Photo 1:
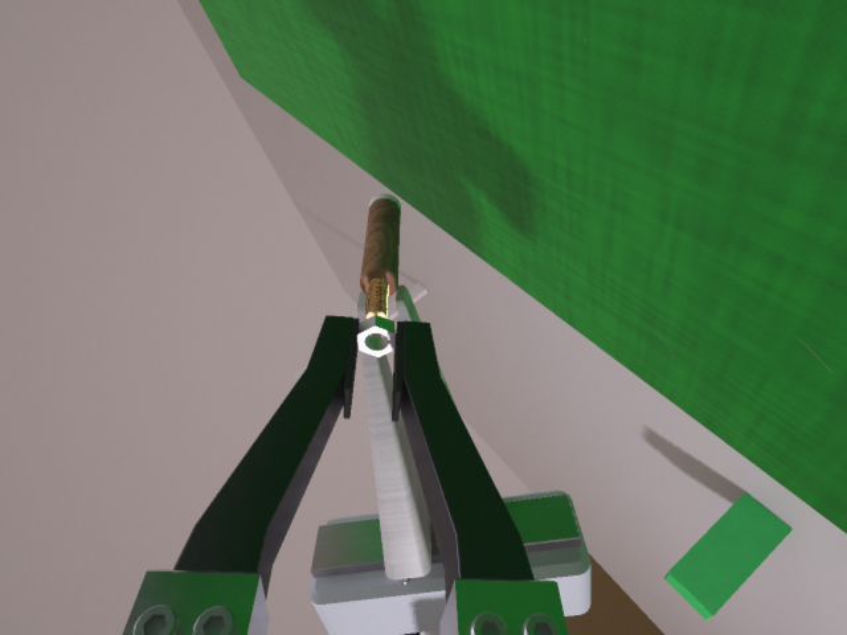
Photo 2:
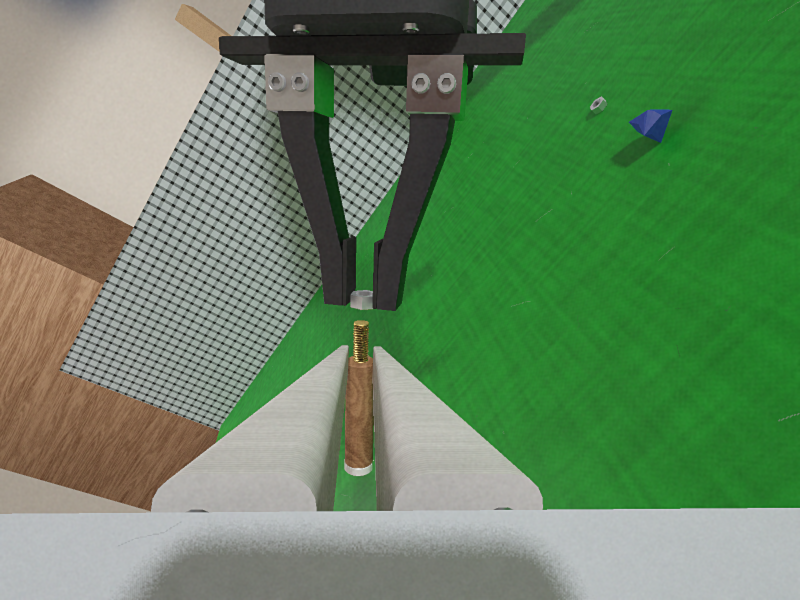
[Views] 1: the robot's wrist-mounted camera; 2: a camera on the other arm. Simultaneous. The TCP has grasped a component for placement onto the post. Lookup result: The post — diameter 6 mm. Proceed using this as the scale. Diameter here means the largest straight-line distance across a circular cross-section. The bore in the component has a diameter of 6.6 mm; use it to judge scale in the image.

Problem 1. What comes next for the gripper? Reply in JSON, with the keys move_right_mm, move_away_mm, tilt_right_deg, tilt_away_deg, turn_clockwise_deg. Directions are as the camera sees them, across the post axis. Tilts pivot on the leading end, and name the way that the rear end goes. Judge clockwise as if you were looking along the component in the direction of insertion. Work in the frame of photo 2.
{"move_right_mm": -1.0, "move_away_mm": -1.2, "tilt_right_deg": 0, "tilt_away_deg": 0, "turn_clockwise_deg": 0}
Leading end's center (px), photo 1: (377, 329)
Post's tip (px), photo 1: (376, 318)
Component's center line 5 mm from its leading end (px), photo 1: (376, 341)
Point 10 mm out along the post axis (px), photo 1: (374, 342)
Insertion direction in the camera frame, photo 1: [-0.02, -0.64, 0.77]
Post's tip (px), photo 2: (361, 322)
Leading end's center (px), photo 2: (364, 306)
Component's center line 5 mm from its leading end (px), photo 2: (364, 293)
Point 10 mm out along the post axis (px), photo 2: (361, 297)
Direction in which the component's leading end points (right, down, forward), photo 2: [-0.04, 0.96, 0.27]
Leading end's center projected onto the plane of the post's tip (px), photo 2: (363, 321)
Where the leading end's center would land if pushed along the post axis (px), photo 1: (378, 314)
